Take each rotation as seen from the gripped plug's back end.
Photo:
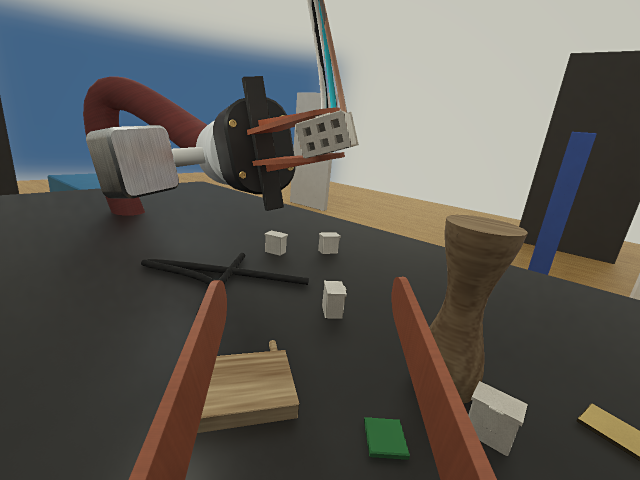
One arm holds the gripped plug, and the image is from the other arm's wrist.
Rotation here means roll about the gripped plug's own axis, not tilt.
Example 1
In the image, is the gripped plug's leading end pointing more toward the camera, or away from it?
toward

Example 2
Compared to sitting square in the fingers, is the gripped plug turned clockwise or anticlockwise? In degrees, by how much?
clockwise, 7.2°
